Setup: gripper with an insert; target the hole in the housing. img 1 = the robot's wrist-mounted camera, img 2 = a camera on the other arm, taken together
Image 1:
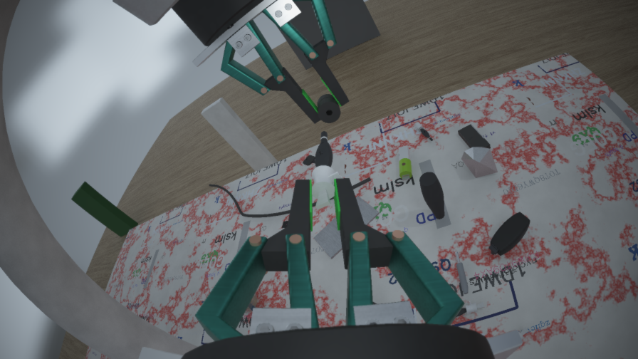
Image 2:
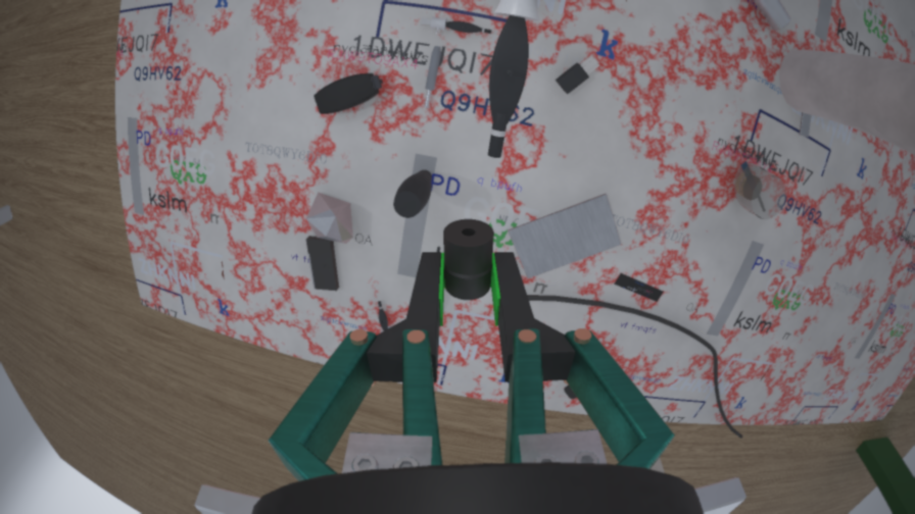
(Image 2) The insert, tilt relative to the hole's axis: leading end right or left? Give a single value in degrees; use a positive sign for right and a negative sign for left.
-7
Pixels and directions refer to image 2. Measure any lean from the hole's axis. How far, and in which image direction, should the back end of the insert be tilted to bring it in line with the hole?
7° to the left
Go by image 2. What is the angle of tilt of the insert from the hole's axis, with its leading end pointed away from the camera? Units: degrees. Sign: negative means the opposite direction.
-6
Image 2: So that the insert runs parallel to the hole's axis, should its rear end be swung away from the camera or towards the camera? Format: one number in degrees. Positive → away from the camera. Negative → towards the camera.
-6
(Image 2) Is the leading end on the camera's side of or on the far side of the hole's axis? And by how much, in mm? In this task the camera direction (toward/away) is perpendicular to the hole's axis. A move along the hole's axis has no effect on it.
Far side, 2.6 mm
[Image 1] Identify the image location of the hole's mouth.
[329, 112]
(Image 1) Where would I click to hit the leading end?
[324, 133]
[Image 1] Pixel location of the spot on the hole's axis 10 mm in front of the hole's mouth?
[330, 117]
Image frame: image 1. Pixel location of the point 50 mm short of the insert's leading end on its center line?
[323, 185]
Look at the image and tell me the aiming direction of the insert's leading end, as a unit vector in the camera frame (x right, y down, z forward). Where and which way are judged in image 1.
[0.02, -0.65, 0.76]
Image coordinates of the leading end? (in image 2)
[494, 156]
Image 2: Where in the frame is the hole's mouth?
[468, 232]
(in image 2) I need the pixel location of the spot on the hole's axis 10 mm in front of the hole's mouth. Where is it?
[469, 205]
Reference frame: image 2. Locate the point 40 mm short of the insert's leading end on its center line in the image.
[516, 22]
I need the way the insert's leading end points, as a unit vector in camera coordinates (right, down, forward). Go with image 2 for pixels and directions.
[-0.13, 0.85, 0.52]
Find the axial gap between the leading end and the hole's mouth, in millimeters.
25.8 mm
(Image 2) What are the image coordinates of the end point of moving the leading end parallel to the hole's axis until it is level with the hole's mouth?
[490, 228]
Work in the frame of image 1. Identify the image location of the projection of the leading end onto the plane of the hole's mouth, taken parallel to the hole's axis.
[322, 120]
